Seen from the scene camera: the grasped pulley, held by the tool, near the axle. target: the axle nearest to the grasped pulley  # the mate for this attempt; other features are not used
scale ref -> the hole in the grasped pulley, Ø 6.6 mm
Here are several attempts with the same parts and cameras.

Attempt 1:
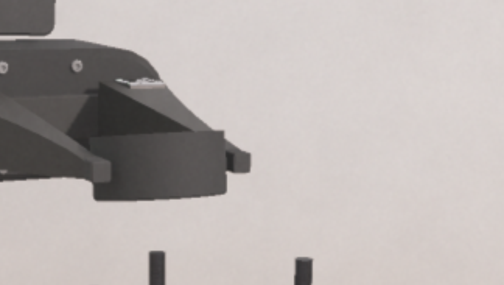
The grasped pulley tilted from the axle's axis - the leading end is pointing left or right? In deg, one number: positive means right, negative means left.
3

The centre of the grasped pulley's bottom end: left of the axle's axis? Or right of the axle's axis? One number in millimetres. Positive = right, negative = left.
1

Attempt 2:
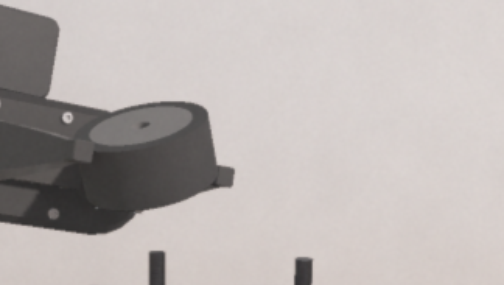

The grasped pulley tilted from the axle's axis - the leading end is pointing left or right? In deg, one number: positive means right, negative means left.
11

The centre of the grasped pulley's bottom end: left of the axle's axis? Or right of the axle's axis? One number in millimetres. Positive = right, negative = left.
-2

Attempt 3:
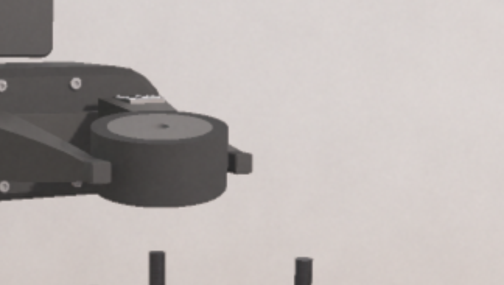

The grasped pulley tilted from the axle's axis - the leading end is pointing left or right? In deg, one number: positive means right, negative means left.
0

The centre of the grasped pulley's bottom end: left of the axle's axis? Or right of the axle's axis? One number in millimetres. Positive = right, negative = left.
1

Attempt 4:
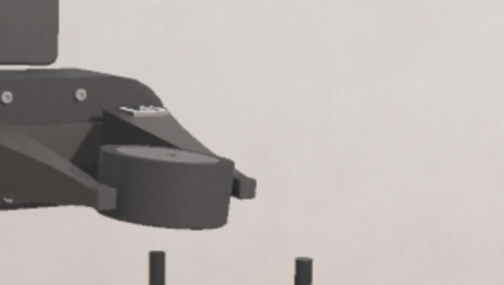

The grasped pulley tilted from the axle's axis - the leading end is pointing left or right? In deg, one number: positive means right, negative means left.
-6

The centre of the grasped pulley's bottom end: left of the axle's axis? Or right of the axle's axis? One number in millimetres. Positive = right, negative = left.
1

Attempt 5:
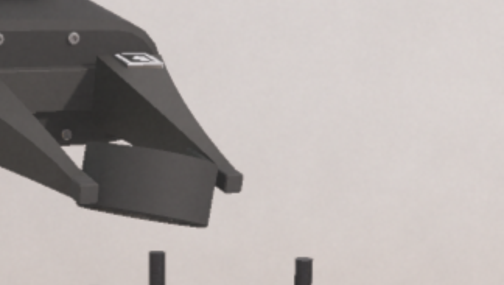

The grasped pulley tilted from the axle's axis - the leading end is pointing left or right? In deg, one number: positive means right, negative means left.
-10

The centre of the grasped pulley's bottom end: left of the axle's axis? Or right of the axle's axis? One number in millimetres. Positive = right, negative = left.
-6
